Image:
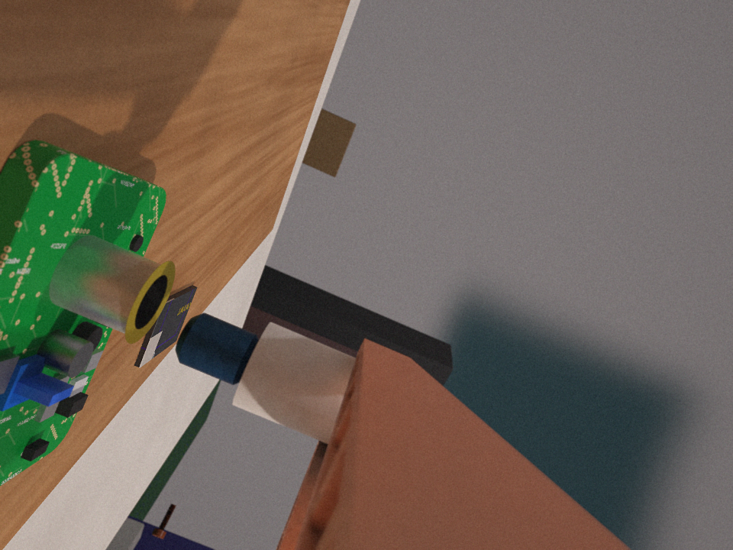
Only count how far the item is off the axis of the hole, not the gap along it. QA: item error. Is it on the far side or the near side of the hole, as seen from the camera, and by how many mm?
Far side, 2.1 mm
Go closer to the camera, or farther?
Closer.
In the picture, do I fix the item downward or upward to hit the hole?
Fix it upward in the picture.
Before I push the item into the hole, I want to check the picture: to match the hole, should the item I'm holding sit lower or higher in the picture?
higher
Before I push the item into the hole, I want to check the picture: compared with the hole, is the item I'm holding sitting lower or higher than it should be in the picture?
lower
